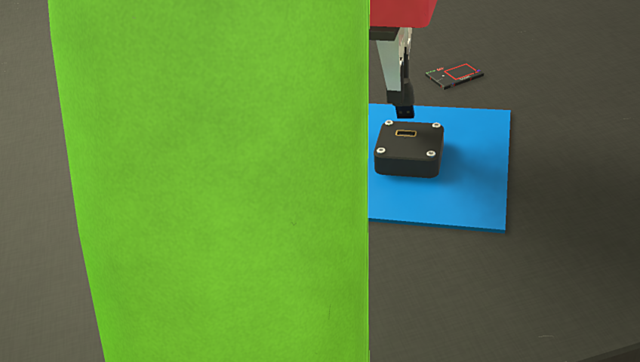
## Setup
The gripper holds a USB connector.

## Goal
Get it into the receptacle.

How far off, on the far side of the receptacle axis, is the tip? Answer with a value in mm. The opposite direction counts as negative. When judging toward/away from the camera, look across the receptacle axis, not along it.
6

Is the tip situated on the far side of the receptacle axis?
Yes

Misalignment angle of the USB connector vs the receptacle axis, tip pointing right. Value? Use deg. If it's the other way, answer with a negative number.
7.1

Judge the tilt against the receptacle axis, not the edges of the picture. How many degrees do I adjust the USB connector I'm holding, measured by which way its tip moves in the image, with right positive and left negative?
-7.1°
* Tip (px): (406,117)
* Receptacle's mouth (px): (406,133)
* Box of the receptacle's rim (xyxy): [396, 130, 415, 135]
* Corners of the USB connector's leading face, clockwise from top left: (398,115), (414,115), (413,118), (397,119)
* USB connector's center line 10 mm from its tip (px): (404,105)
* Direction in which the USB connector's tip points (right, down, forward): [0.21, 0.77, 0.60]
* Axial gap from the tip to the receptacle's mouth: 10 mm
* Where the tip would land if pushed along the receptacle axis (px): (406,128)
